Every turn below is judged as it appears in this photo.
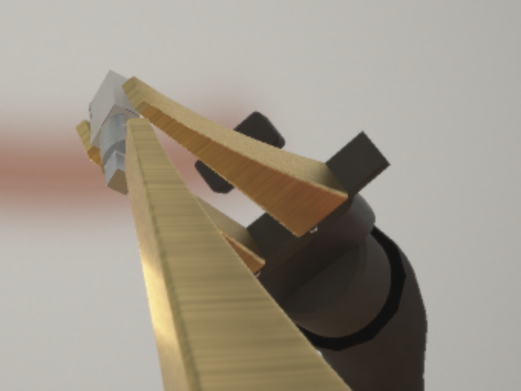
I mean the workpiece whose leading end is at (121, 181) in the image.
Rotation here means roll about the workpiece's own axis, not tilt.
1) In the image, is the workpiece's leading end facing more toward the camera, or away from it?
toward
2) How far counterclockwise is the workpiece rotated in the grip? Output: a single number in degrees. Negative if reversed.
+17
